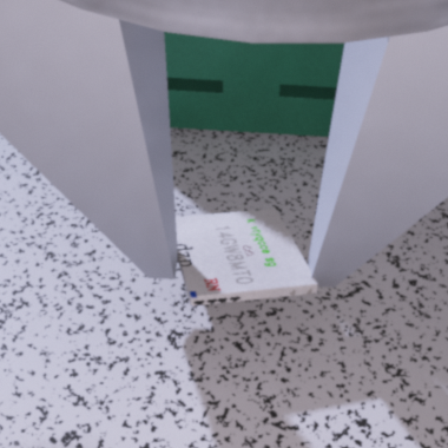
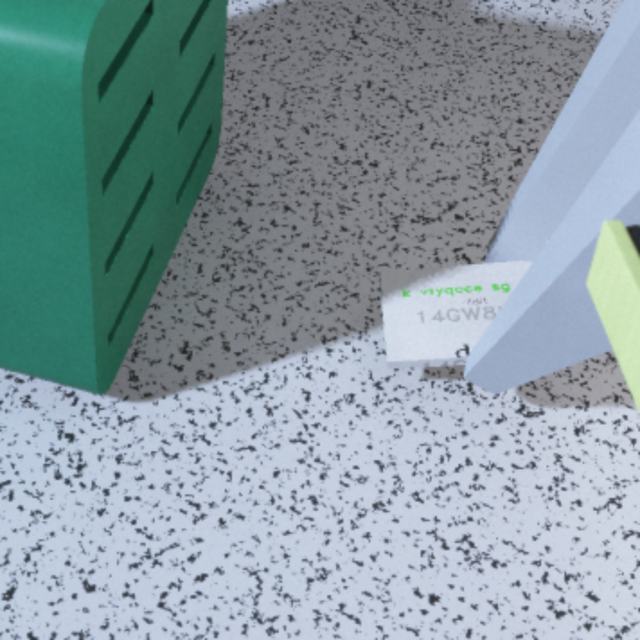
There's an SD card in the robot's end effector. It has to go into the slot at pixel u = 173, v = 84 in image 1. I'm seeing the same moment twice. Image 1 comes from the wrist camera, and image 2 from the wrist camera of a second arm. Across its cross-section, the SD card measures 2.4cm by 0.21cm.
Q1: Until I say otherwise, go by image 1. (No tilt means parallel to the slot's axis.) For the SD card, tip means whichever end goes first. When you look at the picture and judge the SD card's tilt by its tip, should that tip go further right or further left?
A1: The tip should go further right.
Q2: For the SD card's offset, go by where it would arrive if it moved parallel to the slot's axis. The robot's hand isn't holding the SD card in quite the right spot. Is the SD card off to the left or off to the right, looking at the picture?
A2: It's off to the right.
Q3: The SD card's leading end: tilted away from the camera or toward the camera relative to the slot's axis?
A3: away
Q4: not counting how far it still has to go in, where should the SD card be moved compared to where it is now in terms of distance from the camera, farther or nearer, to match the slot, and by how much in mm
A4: nearer, 4.9 mm
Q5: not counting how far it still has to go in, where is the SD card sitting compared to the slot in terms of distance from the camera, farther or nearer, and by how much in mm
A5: farther, 4.9 mm
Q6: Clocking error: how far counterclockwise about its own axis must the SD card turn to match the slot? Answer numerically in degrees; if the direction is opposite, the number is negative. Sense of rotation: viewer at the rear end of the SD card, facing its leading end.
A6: 0.0
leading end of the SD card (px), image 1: (222, 216)
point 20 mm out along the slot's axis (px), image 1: (164, 124)
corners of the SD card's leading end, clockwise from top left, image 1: (167, 216), (275, 208), (275, 216), (167, 225)
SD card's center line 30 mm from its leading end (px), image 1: (253, 289)
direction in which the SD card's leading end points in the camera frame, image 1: [-0.25, -0.49, 0.84]
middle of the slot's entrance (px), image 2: (132, 293)
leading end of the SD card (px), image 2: (383, 318)
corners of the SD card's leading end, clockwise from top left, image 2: (378, 271), (386, 361), (387, 369), (379, 279)
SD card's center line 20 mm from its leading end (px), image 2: (490, 311)
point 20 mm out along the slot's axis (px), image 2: (234, 319)
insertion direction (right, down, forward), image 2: [-0.95, -0.22, 0.24]
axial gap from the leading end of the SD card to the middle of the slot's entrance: 45.7 mm
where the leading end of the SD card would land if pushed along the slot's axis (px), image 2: (157, 264)
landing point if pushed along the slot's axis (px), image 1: (232, 111)
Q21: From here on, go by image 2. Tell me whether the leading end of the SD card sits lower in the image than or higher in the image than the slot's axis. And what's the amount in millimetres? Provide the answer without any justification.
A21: higher, 6.7 mm
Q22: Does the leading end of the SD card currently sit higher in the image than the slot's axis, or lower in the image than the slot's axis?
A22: higher
